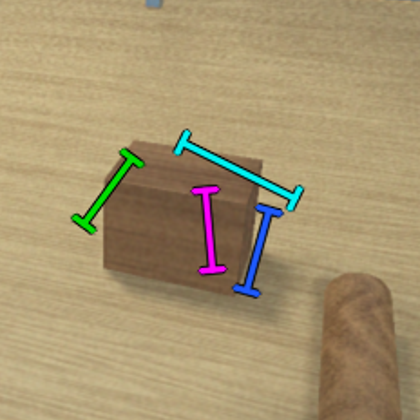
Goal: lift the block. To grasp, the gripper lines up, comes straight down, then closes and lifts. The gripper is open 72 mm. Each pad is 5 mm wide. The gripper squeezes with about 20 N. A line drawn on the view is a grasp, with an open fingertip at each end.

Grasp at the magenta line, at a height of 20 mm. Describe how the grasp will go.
It's held firmly, and lifts cleanly.
